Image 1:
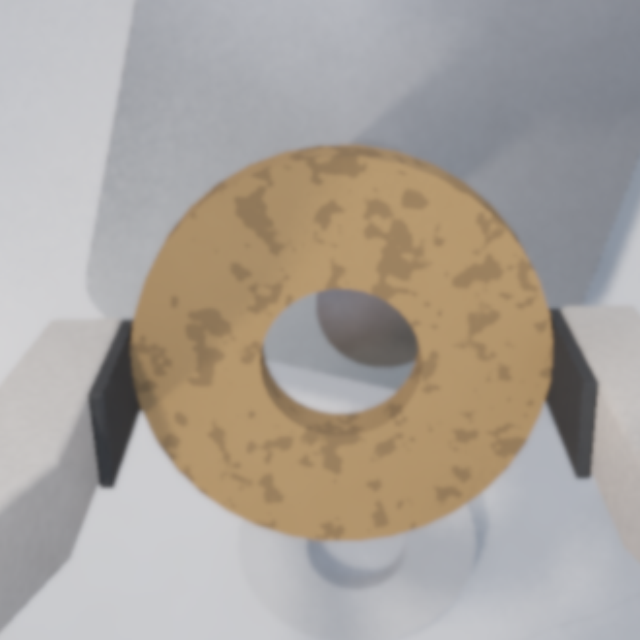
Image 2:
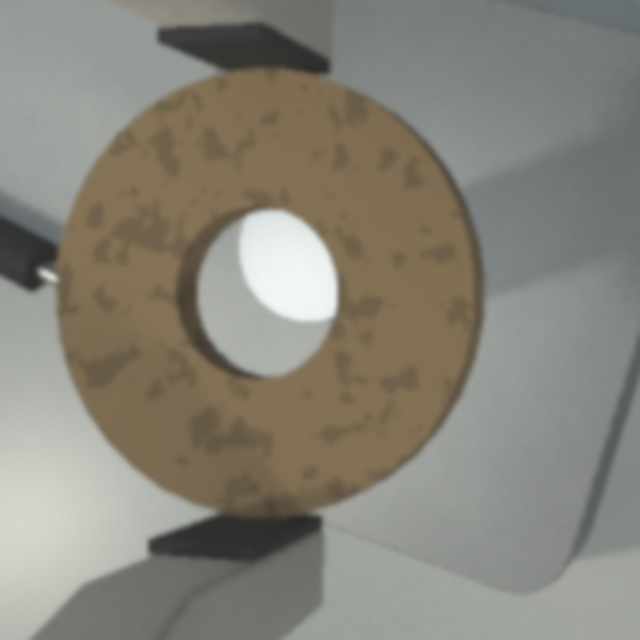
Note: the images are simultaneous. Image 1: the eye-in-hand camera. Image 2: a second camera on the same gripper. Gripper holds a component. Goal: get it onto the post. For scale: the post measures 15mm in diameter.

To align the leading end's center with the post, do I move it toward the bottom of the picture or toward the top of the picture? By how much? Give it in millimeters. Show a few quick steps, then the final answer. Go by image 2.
Leading end at [274, 293], post at [309, 246]
Gap along the axis ≈ 10.0 mm
Pushed straight on, it lands at [309, 294]
Its miss has a component of 48.1 px toward the bottom of the picture
Scale that way ≈ 9.91 px/mm
Offset = 48.1 / 9.91 = 4.9 mm
Final answer: up, 4.9 mm
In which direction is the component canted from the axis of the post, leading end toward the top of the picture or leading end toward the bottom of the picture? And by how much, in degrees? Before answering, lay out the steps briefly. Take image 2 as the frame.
Leading end at [274, 293]
10 mm back along its center line: [232, 292]
If it were straight, that would be at [232, 292]
The difference has a component of 0.8 px toward the bottom of the picture
At about 11.55 px/mm, that's 0.8 / 11.55 = 0.1 mm
Its back end leans asin(0.1 / 10) = 1° that way, so its leading end points toward the top of the picture
Final answer: up, 1 degree
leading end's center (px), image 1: [340, 344]
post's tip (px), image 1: [384, 305]
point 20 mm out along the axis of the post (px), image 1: [394, 384]
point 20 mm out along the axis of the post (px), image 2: [231, 235]
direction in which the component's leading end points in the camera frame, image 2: [0.29, 0.00, 0.96]
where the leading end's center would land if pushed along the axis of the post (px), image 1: [339, 307]
